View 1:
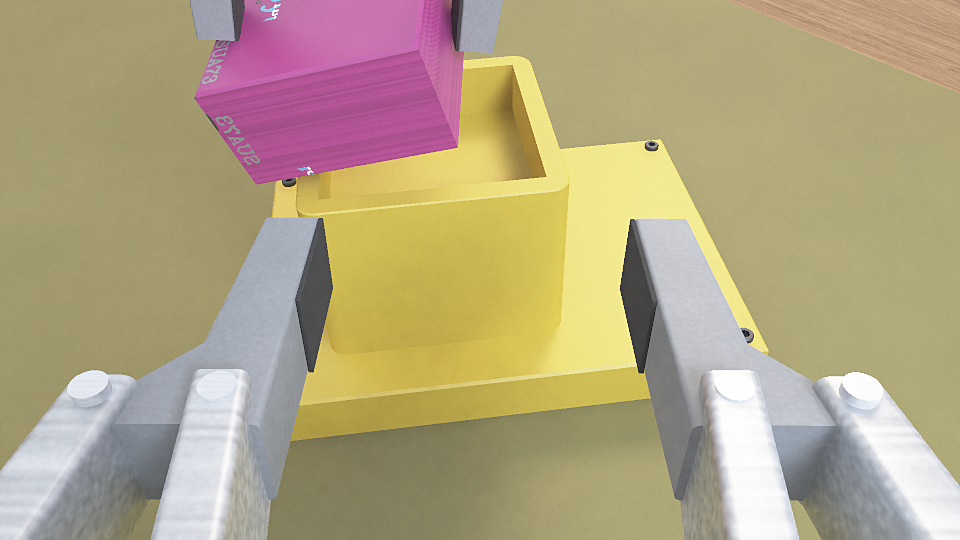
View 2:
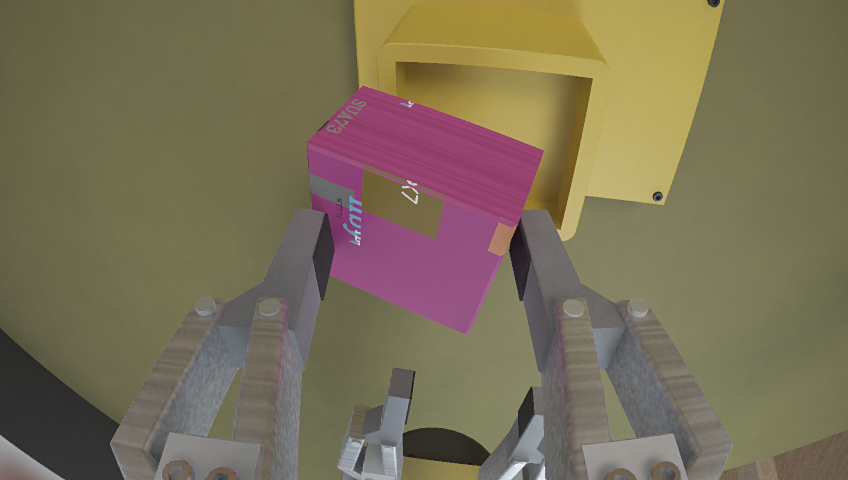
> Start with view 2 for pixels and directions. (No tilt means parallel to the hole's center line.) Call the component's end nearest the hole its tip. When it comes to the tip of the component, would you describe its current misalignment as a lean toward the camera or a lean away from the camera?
Toward

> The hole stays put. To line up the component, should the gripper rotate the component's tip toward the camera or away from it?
Rotate the tip 8° away from the camera.

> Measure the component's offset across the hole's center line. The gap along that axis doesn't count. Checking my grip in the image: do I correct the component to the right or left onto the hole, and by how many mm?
Right, 14 mm

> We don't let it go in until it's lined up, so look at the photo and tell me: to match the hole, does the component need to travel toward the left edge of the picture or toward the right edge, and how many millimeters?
Toward the right edge, 14 mm

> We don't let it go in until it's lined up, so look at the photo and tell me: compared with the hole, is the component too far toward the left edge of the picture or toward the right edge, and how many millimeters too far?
Toward the left edge, 14 mm

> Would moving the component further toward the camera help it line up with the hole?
Yes

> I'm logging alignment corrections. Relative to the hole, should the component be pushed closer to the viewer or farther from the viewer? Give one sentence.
It should be pushed closer to the viewer.

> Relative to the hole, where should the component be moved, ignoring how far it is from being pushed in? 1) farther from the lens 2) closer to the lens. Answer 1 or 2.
2

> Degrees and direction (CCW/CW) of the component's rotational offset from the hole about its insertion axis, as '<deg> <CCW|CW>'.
10 CW

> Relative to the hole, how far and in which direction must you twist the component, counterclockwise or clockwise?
Twist it 10° counterclockwise.

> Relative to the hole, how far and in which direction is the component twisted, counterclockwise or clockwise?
It's twisted 10° clockwise.

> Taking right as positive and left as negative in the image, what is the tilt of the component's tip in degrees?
14°

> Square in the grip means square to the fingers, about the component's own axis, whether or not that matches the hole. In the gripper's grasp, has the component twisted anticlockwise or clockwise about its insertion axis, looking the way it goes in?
Clockwise

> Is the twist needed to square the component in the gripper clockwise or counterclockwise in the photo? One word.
counterclockwise
